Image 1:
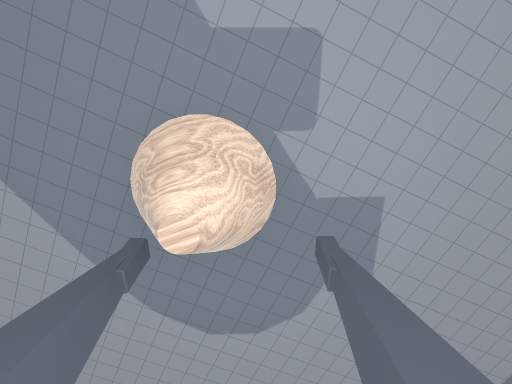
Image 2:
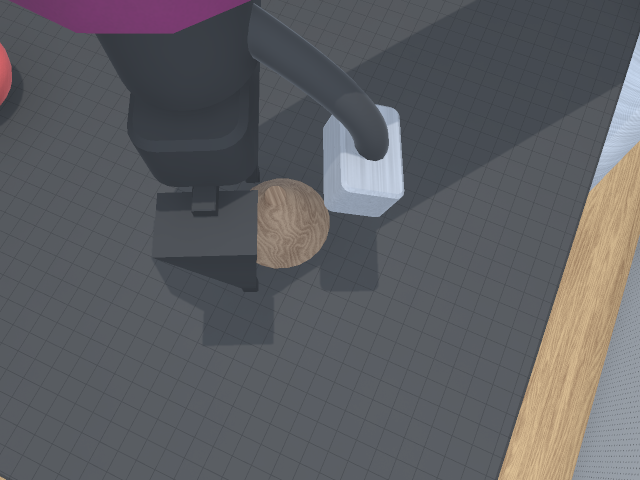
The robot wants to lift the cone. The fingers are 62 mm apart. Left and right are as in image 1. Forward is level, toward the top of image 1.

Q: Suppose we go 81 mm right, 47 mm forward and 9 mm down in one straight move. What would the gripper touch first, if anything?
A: The cone
